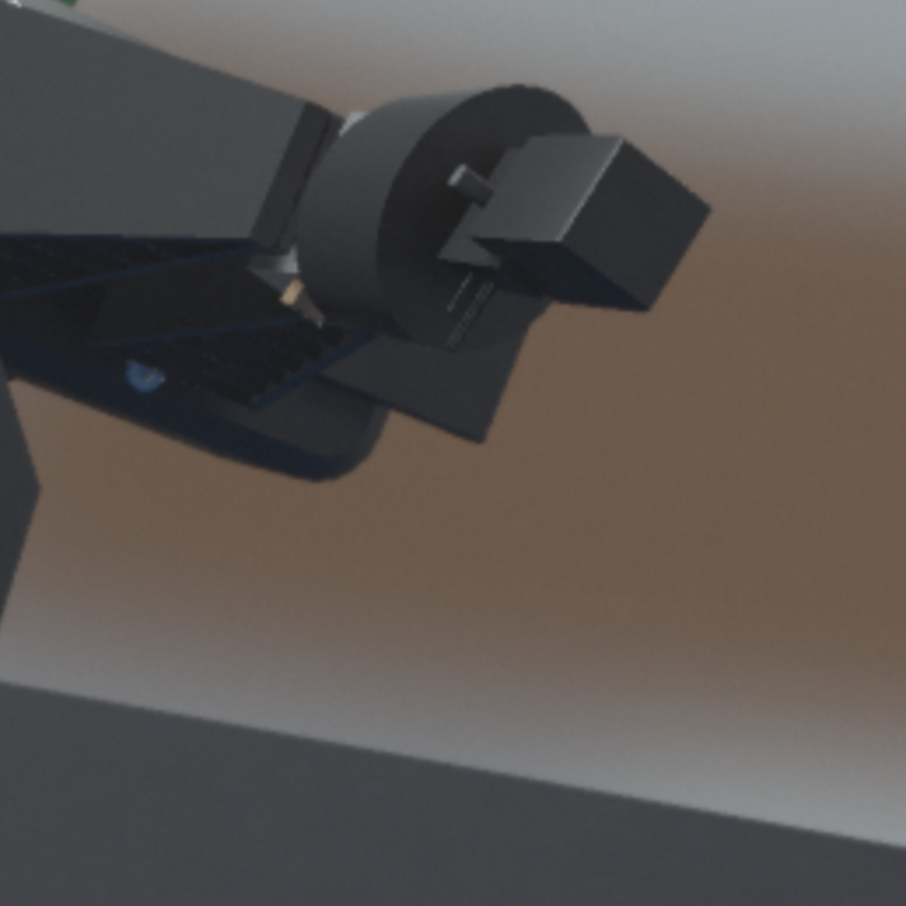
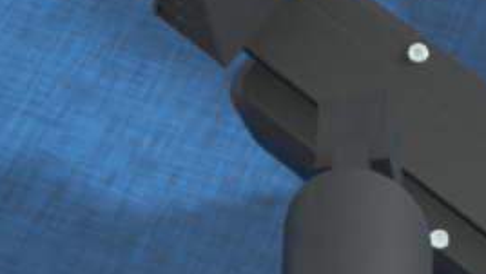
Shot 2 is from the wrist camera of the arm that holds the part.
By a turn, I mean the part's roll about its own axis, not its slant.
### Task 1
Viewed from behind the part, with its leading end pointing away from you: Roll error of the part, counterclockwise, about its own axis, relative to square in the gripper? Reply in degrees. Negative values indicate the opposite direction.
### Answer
11.5
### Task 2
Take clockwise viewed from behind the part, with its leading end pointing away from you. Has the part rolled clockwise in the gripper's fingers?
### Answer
no
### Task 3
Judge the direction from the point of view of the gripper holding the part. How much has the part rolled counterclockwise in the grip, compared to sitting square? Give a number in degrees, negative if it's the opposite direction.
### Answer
11.5
